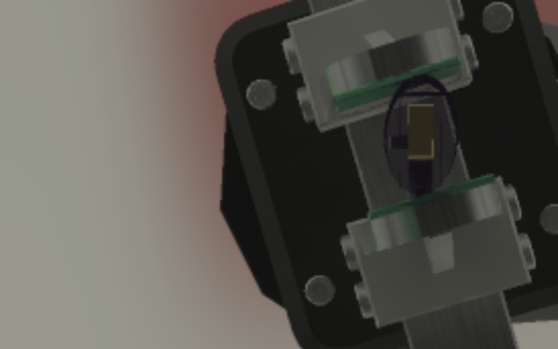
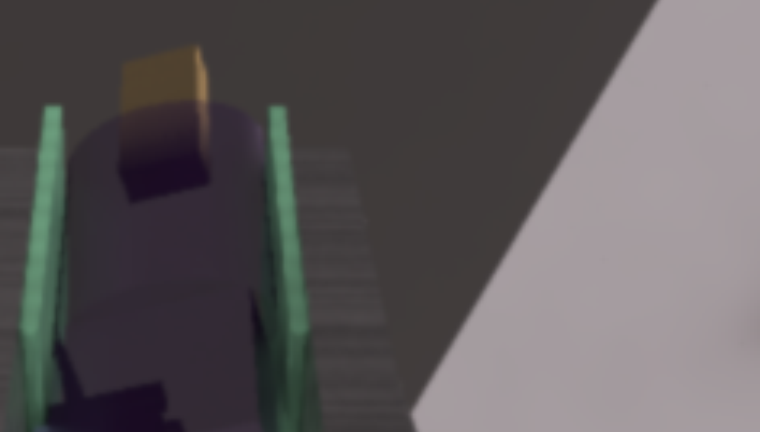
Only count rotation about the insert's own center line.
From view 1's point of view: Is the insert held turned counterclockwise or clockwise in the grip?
clockwise
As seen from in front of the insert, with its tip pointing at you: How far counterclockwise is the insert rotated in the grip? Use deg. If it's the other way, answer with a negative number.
-17
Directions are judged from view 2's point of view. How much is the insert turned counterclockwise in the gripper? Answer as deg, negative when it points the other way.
+17
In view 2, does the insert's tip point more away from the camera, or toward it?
away
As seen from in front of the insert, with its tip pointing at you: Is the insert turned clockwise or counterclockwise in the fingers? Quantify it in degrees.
17 degrees clockwise
